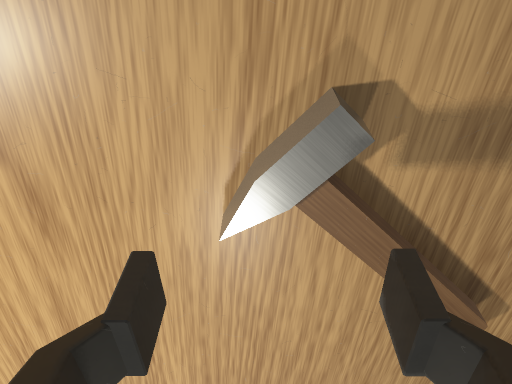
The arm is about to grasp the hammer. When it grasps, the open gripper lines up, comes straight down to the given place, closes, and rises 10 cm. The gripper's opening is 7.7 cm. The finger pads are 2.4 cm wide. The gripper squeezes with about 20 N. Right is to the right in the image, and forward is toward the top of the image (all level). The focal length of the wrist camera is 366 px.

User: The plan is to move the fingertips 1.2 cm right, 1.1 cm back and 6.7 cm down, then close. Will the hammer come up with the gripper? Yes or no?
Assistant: No
